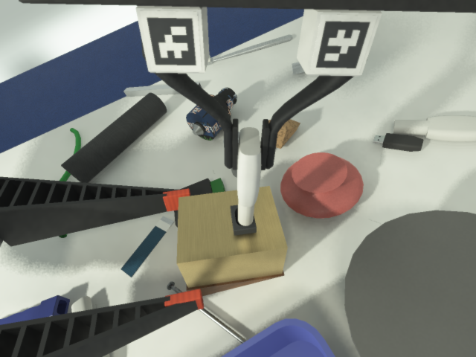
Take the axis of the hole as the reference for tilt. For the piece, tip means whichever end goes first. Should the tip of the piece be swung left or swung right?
It should be swung right.

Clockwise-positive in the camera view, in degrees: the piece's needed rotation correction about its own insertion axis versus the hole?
-8°

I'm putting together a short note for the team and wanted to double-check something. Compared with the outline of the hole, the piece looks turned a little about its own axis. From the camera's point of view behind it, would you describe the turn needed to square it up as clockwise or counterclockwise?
Counterclockwise

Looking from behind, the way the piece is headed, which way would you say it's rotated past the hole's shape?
Clockwise.

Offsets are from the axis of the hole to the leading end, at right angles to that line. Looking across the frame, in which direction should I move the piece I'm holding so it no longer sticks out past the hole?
To the left.

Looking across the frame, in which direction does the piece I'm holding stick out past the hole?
To the right.

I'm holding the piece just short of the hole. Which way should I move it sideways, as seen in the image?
Left.
